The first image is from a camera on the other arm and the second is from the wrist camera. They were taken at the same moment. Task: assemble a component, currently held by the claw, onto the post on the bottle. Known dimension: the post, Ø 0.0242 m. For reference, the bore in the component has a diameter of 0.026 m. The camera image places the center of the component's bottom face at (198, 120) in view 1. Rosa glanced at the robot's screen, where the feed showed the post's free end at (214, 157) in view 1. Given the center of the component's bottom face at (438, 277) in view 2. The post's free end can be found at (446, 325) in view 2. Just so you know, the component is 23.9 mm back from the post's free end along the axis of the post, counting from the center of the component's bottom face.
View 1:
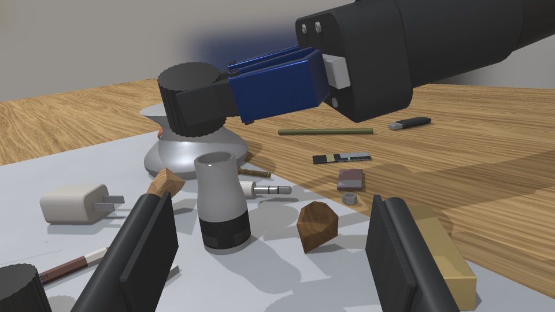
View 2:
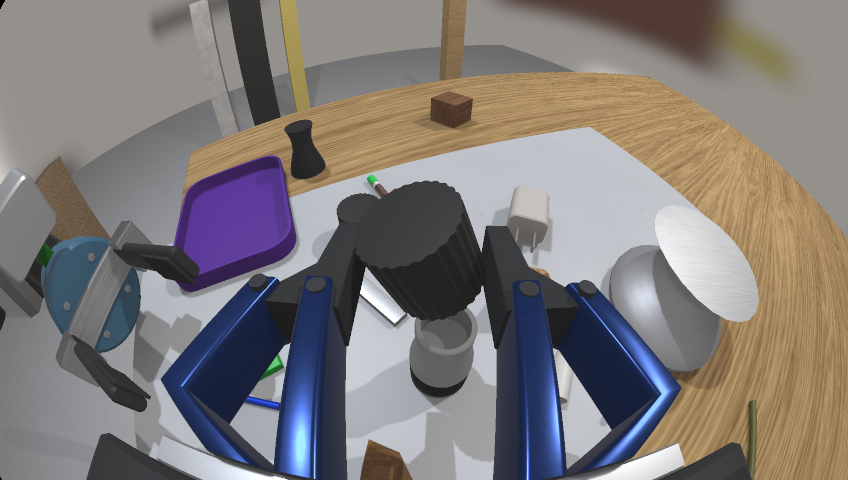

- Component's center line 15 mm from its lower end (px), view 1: (193, 96)
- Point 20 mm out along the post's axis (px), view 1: (209, 124)
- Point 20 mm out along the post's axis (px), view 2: (450, 297)
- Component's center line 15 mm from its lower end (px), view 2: (422, 249)
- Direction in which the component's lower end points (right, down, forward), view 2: [0.33, 0.63, 0.70]
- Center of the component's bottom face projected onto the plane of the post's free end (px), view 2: (435, 313)
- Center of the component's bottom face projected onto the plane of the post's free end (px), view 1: (205, 160)
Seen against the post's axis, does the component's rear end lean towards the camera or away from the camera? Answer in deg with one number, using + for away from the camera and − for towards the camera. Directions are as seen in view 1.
-21.1
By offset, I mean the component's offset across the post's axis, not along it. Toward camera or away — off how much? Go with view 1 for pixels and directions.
3.6 mm toward the camera.
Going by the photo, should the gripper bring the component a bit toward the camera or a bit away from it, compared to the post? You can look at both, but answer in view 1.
A bit away from the camera, 3.6 mm.
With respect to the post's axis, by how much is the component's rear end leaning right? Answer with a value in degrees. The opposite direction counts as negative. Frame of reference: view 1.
-1.5
